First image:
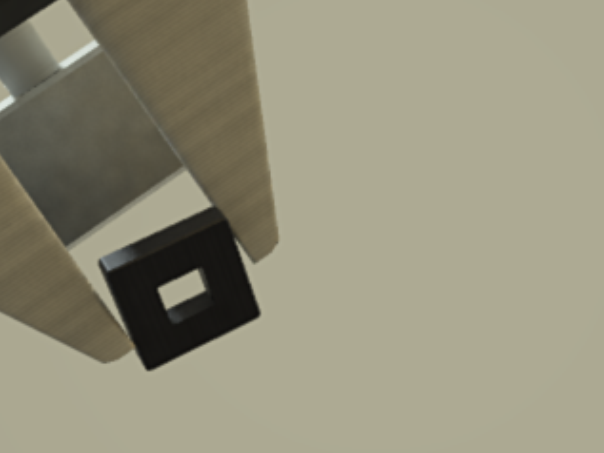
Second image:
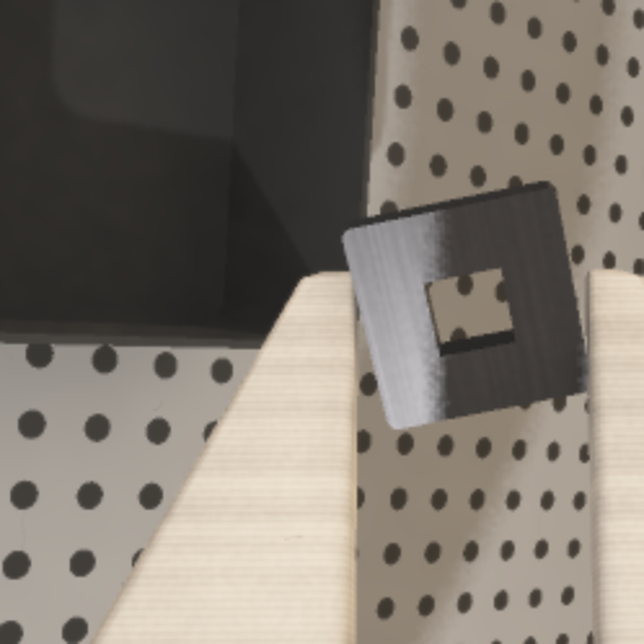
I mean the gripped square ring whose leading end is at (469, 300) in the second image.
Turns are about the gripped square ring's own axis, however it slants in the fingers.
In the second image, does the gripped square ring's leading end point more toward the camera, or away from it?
Away
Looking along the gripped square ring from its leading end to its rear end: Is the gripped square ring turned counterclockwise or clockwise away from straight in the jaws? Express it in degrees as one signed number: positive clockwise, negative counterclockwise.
+11
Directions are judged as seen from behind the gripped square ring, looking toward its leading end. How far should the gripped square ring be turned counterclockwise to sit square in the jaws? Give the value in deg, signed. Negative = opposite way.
-11
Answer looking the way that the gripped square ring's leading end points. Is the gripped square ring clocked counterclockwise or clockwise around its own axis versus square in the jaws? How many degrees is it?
Counterclockwise, 11 degrees
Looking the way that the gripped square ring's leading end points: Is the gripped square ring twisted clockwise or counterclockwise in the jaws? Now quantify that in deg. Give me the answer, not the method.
Counterclockwise, 11 degrees
